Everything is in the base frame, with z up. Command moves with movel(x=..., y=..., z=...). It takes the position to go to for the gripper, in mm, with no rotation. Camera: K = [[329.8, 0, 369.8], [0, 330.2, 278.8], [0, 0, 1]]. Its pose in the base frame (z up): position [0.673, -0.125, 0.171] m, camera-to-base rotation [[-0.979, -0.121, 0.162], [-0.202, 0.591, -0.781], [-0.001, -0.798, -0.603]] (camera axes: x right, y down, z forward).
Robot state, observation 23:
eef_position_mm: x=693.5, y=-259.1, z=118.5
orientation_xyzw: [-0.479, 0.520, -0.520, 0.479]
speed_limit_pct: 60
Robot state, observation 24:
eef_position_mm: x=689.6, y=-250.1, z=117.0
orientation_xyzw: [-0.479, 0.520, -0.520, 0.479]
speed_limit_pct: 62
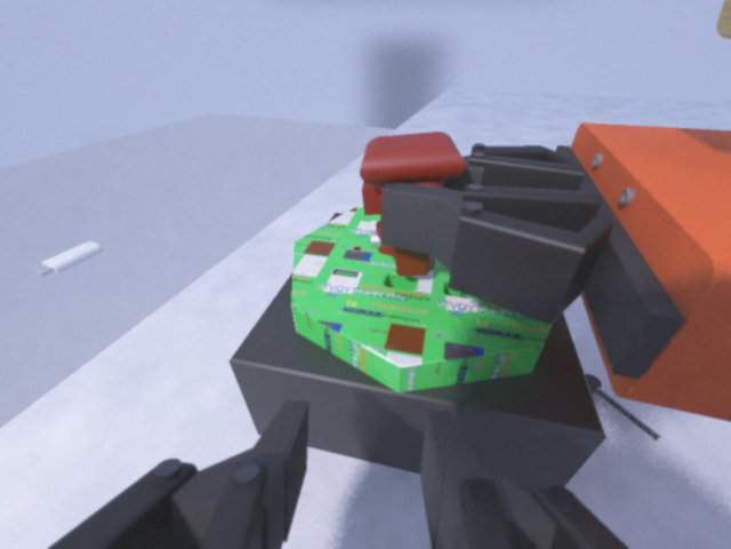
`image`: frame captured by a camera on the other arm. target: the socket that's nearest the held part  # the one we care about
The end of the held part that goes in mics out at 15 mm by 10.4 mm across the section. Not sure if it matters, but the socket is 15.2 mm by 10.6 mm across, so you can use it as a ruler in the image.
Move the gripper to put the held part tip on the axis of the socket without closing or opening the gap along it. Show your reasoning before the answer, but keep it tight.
Now at x=689.6, y=-250.1, z=117.0
Move by x=4.4, y=1.0, z=0.0
x: 689.6 + 4.4 = 694.0
y: -250.1 + 1.0 = -249.1
z: 117.0 + 0.0 = 117.0
So: movel(x=694.0, y=-249.1, z=117.0)

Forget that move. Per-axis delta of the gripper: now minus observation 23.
x=-3.9, y=9.0, z=-1.5
